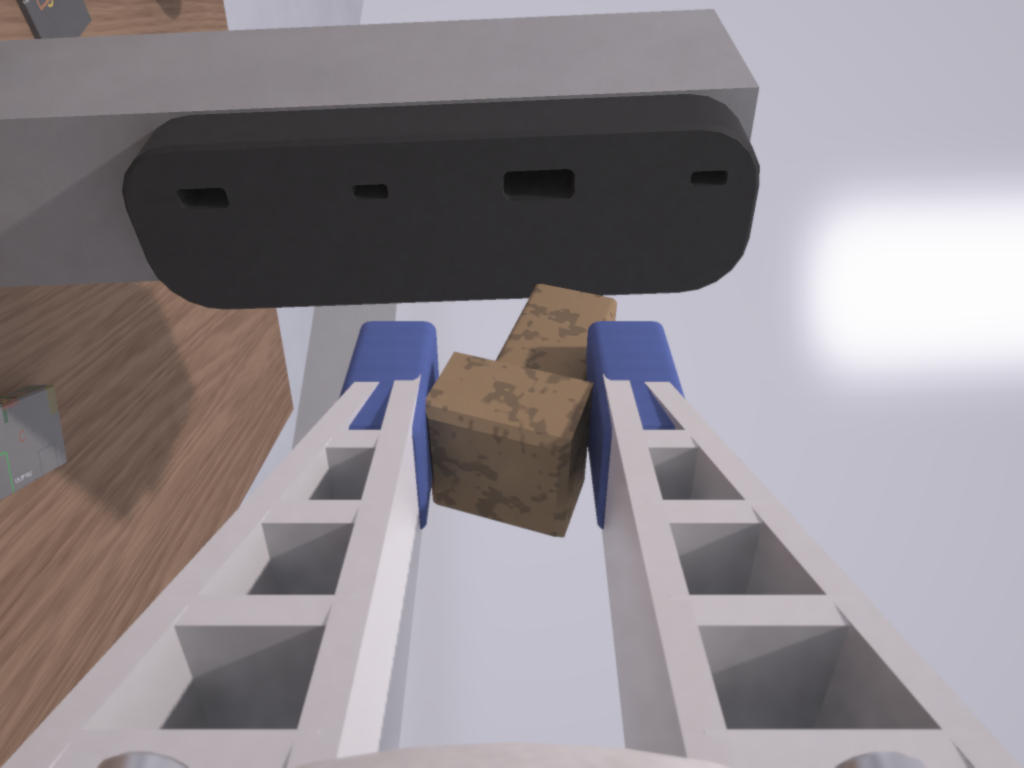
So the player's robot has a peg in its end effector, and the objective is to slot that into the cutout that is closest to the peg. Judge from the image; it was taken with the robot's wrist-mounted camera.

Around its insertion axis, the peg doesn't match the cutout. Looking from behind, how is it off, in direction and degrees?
Clockwise by 2°
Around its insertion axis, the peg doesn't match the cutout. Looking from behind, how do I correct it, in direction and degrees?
Counter-clockwise by 2°
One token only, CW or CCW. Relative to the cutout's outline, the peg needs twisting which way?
CCW
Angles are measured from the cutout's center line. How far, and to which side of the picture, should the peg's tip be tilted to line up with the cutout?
19° to the left
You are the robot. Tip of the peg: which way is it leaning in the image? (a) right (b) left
a
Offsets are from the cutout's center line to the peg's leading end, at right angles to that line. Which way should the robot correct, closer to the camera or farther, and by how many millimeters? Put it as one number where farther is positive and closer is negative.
+4 mm
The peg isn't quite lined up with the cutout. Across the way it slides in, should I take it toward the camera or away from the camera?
away
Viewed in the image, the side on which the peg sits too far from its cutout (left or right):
Right
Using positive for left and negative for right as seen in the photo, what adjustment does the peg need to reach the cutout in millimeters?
+4 mm
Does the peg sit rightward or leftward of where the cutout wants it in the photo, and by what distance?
Rightward, 4 mm
